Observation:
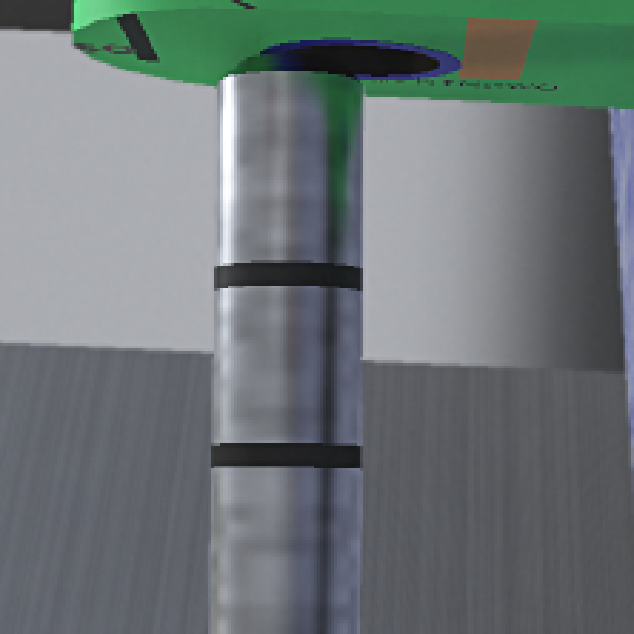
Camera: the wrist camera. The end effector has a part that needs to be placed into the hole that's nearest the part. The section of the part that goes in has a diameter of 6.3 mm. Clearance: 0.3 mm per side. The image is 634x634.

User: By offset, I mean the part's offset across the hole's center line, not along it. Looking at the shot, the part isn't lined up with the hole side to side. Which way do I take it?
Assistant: Right
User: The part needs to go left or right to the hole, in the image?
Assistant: Right
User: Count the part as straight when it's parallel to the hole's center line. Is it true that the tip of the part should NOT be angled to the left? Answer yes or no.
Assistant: yes
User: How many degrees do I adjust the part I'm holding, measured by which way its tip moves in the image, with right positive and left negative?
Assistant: 2.5°
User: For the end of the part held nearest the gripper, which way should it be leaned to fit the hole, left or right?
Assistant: left
